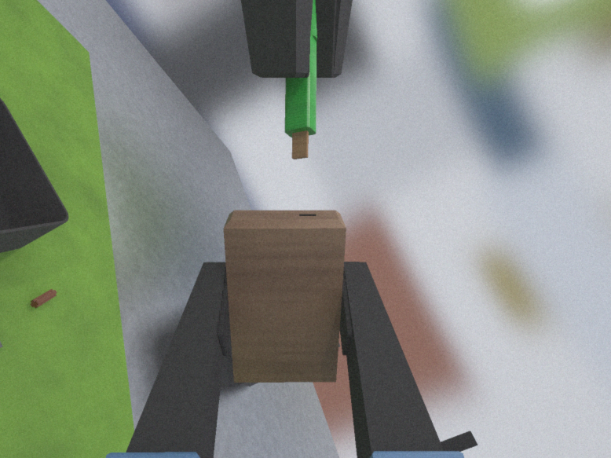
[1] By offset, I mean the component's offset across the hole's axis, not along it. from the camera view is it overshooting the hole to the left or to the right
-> to the left
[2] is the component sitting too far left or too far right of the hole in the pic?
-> too far left
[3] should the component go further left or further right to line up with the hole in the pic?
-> further right
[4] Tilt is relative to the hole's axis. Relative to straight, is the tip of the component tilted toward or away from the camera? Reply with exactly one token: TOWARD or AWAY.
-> TOWARD
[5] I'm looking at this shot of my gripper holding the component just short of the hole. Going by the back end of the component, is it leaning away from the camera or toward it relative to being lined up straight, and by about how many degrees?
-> Away from the camera, 30°
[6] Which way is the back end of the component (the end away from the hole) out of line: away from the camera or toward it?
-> Away from the camera
